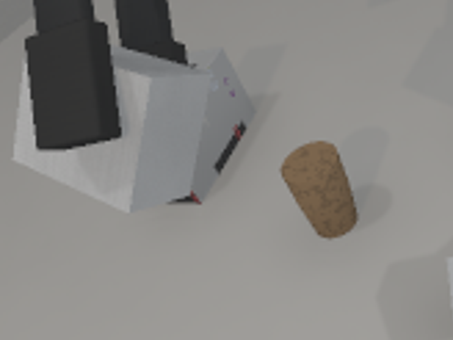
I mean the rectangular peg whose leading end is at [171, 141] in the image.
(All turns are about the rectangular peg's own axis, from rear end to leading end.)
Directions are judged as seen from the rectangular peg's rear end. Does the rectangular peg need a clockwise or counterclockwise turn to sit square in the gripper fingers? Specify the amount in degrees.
9 deg counterclockwise
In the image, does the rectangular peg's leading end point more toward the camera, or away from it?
Toward
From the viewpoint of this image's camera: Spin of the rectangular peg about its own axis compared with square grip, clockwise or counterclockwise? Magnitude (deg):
9 deg counterclockwise
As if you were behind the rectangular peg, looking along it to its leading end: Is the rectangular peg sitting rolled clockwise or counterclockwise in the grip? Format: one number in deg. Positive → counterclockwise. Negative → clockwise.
-9
